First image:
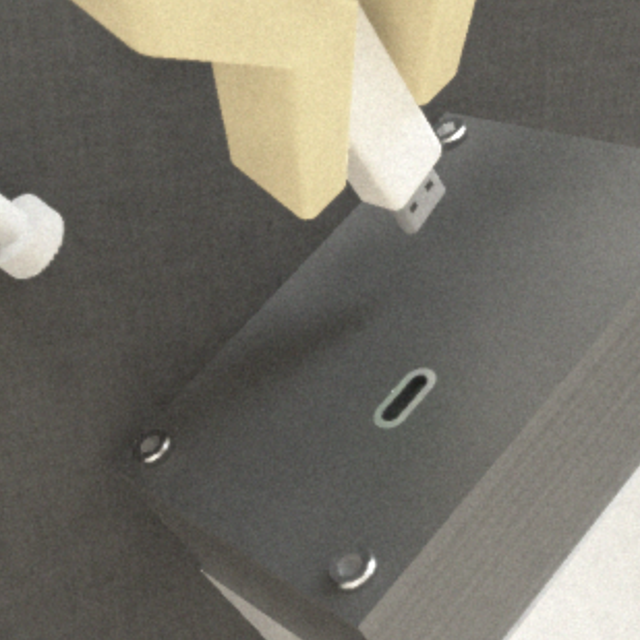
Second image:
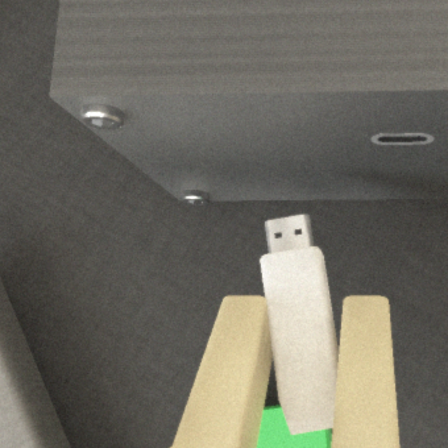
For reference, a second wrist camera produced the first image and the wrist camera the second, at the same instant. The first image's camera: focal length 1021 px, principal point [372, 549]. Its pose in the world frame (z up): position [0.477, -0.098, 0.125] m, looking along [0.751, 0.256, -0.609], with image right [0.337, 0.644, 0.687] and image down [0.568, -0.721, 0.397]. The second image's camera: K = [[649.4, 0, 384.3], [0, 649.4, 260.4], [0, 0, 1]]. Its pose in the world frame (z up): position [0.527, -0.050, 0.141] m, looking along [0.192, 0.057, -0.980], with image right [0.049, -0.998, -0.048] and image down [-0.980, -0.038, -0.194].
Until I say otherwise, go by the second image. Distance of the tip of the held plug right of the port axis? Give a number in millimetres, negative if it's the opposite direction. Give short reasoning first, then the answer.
Tip at [286, 218], port at [402, 139]
Gap along the axis ≈ 11.2 mm
Pushed straight in, it lands at [288, 159]
Its miss has a component of 112.9 px left
Scale that way ≈ 5.61 px/mm
Offset = 112.9 / 5.61 = 20.1 mm
So: -20.1

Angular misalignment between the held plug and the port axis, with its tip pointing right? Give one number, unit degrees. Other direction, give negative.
-10

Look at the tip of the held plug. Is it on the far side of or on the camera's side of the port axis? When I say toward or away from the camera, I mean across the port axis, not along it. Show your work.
The second image: tip at [286, 218], port at [402, 139]
The first image: tip at [425, 210], port at [404, 398]
Let g be the gap along the axis, d the offset away from the second image's camera, and s the offset to the right in the second image
s ≈ -20.1 mm
In the second image it looks 14.1 mm out along the axis: 0.93 g + 0.37 d + 0.04 s = 14.1
In the first image it looks 14.2 mm across the axis (right is positive): -0.37 d - 0.93 s = 14.2
Solving: g = 11.2 mm, d = 12.1 mm
So: Far side

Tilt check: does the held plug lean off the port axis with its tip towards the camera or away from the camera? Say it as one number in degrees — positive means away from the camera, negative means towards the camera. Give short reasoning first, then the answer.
If it were straight, the held plug would be seen about 75° from end-on
It's seen about 73° from end-on
Its tail end leans 75 - 73 = 2° towards the camera, so its tip points away from the camera
So: 2
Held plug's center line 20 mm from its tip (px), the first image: [354, 101]
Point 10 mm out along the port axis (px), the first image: [377, 346]
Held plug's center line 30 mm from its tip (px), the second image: [310, 382]
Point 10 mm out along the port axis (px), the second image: [402, 195]
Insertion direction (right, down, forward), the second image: [0.00, -0.98, 0.19]
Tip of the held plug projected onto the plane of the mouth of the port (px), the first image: [450, 272]

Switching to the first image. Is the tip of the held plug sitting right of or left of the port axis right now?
Right

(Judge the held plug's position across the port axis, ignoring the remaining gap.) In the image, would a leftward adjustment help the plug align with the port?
Yes
